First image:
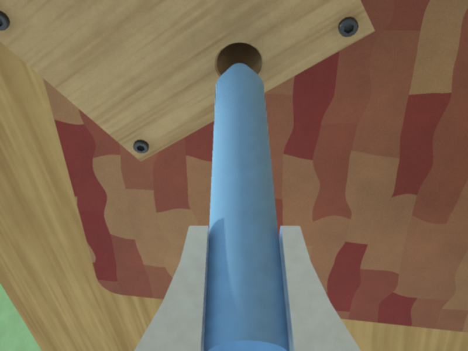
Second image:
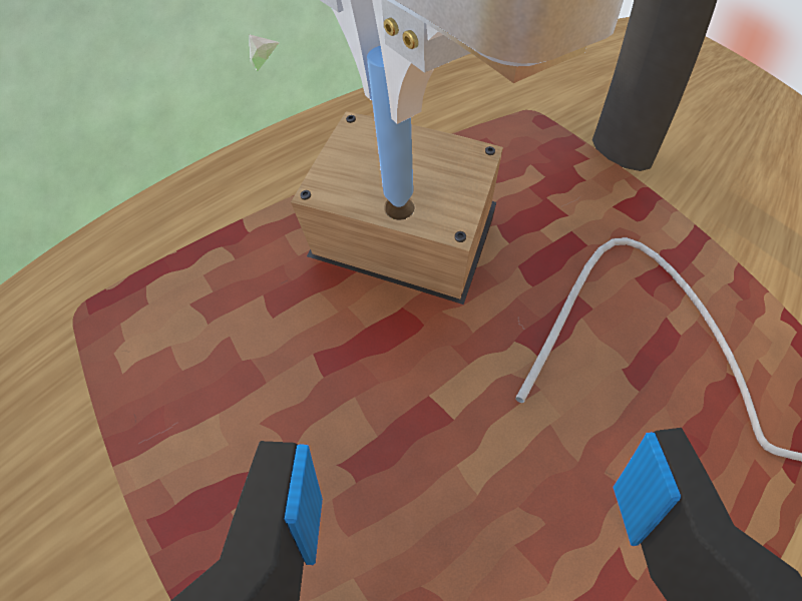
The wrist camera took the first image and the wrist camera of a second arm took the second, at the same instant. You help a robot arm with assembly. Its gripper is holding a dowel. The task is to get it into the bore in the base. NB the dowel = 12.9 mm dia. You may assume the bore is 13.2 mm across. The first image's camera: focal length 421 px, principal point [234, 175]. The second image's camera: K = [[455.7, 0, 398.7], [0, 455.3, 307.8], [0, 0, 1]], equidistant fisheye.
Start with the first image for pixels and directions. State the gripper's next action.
It's lined up and straight, so slide it straight in.
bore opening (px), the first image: [239, 64]
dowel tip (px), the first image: [239, 73]
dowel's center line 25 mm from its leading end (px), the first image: [240, 130]
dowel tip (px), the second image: [399, 201]
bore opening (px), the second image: [399, 207]
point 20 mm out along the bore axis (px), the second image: [397, 179]
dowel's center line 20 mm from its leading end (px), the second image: [396, 172]
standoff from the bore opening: 4.7 mm
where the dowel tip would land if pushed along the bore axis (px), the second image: [399, 207]
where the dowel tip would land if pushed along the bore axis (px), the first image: [239, 64]
